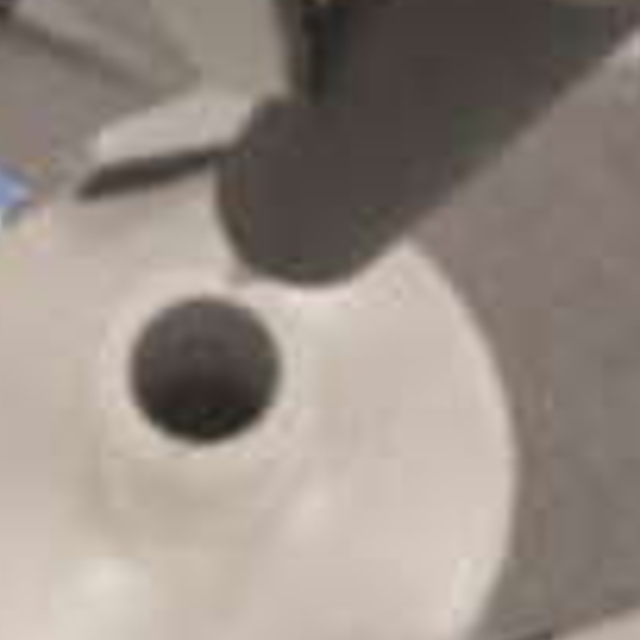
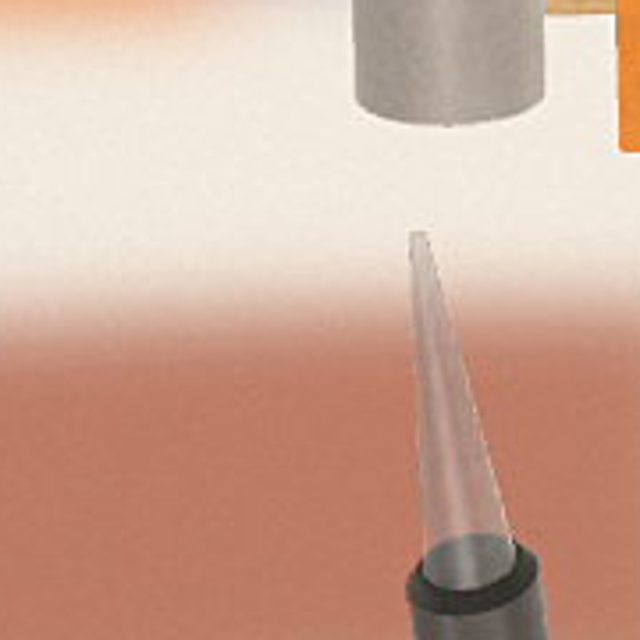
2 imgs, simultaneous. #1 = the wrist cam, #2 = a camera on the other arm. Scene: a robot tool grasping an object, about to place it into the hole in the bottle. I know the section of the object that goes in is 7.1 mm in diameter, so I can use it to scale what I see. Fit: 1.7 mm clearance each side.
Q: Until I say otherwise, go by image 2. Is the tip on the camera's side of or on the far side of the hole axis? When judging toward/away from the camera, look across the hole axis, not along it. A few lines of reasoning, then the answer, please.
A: Image 2: tip at [417, 233], hole at [450, 97]
Image 1: tip at [236, 278], hole at [204, 369]
Let g be the gap along the axis, d the offset away from image 2's camera, and s the offset to the right in image 2
s ≈ -2.8 mm
In image 2 it looks 10.2 mm out along the axis: 0.95 g - 0.3 d = 10.2
In image 1 it looks 1.7 mm across the axis (right is positive): -0.92 d + 0.4 s = 1.7
Solving: g = 9.8 mm, d = -3.1 mm
So: camera's side
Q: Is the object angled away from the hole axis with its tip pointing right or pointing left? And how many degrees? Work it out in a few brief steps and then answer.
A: Tip at [417, 233]
20 mm back along its center line: [458, 488]
If it were straight, that would be at [423, 480]
The difference has a component of 34.4 px right
At about 12.86 px/mm, that's 34.4 / 12.86 = 2.7 mm
Its back end leans asin(2.7 / 20) = 8° that way, so its tip points left
So: left, 8 deg
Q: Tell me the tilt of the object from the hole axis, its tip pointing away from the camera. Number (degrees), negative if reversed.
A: 5
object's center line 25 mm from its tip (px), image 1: [302, 203]
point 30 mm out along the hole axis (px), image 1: [210, 247]
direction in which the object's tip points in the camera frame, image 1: [-0.25, 0.23, 0.94]
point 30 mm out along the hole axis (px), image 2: [458, 460]
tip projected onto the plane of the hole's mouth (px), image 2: [414, 110]
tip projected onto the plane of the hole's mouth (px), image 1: [233, 316]
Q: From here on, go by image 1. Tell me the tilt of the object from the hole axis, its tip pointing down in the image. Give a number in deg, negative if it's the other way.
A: -5
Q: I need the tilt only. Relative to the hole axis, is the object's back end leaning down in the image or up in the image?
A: down
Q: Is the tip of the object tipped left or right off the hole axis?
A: left
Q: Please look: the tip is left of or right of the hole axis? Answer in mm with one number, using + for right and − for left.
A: 1.8
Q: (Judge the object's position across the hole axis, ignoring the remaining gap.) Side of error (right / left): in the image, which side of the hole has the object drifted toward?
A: Right
